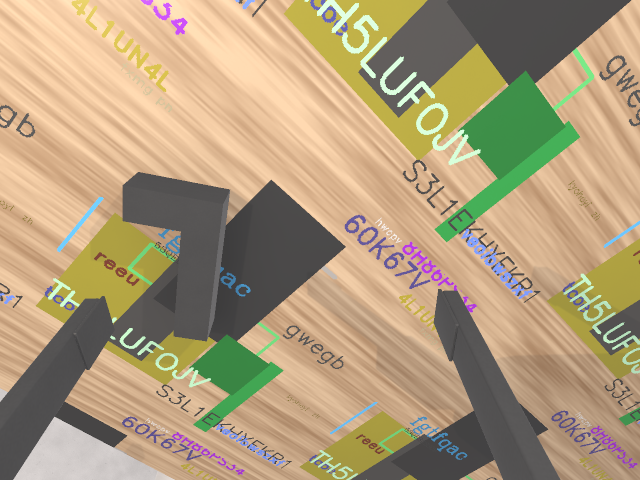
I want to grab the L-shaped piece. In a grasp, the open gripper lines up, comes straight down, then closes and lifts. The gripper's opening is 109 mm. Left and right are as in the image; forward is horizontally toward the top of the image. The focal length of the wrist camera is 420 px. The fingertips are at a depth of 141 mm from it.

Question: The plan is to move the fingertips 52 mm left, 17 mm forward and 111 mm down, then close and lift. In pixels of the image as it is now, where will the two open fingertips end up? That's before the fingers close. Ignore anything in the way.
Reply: (92, 164) and (292, 160)

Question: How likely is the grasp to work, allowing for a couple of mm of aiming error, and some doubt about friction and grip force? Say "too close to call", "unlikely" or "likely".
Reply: unlikely

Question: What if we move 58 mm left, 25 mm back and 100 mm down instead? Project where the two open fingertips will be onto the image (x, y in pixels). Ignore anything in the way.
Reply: (93, 242) and (284, 238)

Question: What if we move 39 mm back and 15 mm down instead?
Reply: (147, 368) and (414, 362)

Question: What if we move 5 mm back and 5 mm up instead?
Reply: (106, 334) and (438, 327)

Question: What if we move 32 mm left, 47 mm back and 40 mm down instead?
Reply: (100, 342) and (332, 337)

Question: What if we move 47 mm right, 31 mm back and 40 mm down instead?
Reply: (267, 313) and (505, 307)
